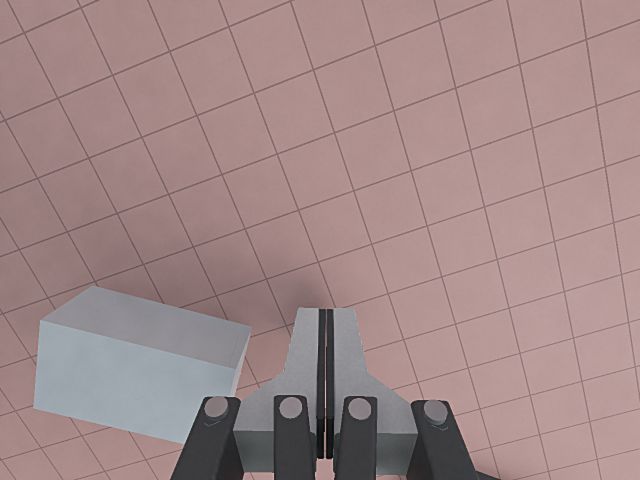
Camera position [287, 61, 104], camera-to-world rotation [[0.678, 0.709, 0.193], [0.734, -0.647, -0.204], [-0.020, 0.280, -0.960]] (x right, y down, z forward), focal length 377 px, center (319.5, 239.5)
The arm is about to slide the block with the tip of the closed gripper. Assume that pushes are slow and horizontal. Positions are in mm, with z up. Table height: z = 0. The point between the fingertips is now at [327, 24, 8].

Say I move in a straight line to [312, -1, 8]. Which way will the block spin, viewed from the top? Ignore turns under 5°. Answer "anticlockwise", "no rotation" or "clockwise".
no rotation
